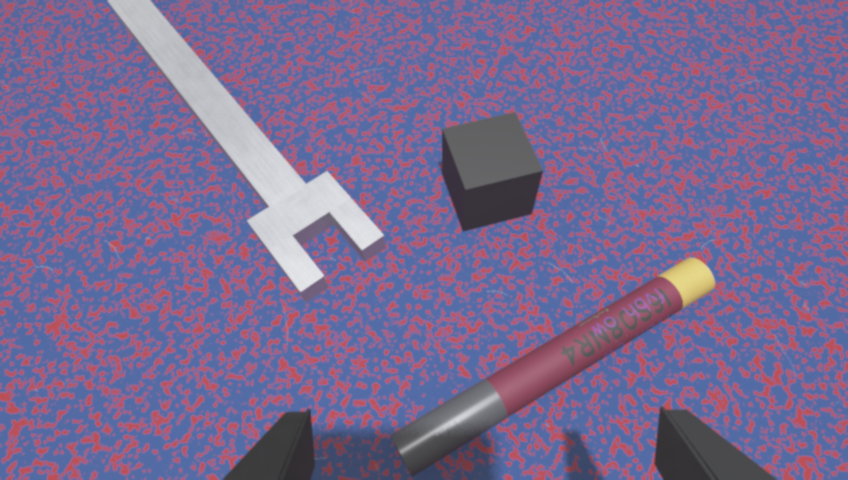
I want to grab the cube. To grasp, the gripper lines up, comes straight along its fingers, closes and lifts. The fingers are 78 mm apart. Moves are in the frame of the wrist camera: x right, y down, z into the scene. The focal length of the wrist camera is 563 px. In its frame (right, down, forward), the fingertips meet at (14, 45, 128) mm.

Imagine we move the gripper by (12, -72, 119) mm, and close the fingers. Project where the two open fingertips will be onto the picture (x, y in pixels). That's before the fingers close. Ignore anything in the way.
(393, 179) and (571, 176)

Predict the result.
It's held firmly, and lifts cleanly.
